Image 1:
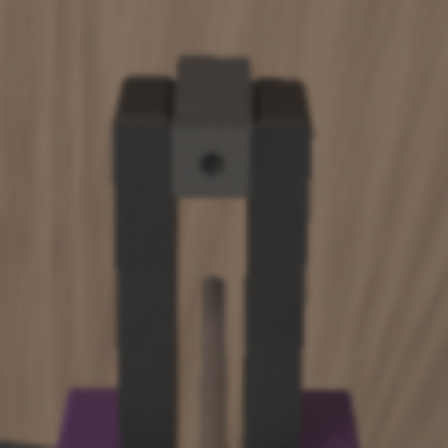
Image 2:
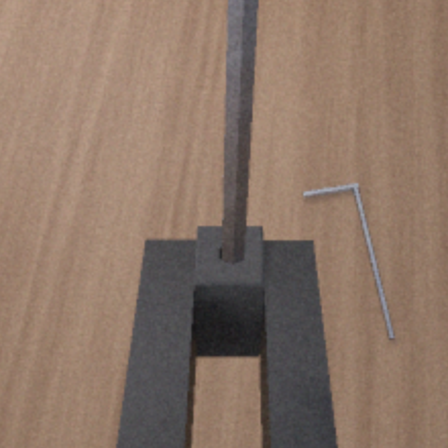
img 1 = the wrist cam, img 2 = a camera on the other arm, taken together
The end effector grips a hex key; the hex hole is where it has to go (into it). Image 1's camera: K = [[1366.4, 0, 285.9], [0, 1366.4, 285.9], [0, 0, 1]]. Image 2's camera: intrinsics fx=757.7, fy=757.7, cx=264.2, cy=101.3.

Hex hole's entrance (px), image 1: [212, 164]
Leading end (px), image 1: [213, 285]
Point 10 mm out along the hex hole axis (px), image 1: [211, 200]
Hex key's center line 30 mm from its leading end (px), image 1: [214, 410]
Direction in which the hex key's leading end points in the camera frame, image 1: [-0.05, -0.50, 0.86]
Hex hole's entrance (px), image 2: [229, 253]
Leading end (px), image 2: [233, 255]
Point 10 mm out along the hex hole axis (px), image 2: [230, 215]
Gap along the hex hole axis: 15 mm
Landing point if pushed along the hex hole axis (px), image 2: [231, 311]
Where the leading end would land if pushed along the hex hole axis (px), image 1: [214, 228]
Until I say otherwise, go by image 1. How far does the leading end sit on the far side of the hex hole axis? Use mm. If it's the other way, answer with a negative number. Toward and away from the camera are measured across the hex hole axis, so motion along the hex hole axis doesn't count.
11
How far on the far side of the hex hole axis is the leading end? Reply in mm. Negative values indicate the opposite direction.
11
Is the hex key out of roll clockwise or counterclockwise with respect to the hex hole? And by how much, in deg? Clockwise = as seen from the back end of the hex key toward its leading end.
0 degrees
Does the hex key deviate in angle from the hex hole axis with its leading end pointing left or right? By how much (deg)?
Left, 1 degree
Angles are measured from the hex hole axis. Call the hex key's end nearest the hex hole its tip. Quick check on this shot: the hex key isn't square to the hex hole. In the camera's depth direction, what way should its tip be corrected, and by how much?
Toward the camera, 4°
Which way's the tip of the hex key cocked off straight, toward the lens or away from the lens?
Away
